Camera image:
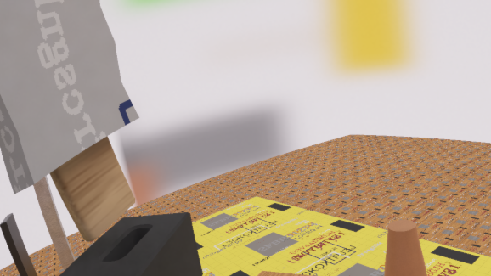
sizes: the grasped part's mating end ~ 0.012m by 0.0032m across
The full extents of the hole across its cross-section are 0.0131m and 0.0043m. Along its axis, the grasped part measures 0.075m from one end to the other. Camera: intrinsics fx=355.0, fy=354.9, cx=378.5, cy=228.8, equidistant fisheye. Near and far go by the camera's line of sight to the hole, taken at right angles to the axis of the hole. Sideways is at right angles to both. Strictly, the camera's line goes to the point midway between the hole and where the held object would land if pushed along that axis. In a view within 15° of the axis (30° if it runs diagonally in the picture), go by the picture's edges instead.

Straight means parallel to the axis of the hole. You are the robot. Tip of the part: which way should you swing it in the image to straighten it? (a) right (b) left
b

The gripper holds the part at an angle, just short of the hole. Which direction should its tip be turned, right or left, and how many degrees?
Left, 15 degrees

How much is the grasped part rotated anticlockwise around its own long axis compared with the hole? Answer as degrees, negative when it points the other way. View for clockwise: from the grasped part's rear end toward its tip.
-17

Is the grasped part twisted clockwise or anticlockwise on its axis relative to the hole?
clockwise
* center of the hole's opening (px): x=126, y=241
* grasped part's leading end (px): x=111, y=220
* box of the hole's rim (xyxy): [98, 224, 152, 260]
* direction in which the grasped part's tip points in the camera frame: [0.18, 0.82, 0.54]
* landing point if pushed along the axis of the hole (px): x=117, y=242
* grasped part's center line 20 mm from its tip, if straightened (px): x=90, y=95
